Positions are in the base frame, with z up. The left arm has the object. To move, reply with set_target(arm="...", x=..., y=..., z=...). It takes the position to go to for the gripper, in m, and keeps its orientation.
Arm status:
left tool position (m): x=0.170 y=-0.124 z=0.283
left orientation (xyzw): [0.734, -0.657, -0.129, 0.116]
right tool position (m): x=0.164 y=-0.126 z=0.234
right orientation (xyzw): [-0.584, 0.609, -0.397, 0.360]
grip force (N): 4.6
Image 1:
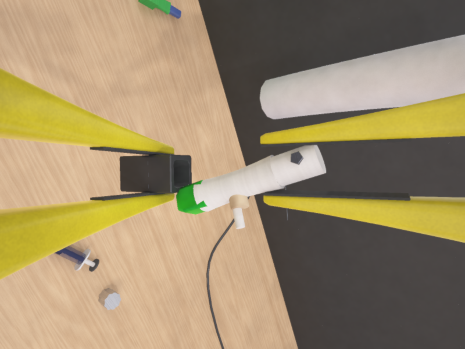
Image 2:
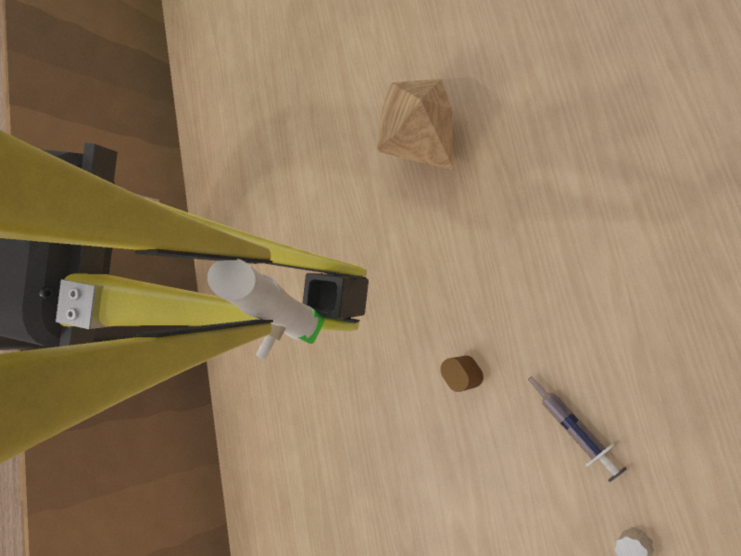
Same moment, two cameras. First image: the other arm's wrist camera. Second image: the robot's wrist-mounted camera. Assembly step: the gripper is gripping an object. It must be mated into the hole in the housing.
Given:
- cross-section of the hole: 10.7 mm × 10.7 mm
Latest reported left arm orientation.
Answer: [0.734, -0.657, -0.129, 0.116]
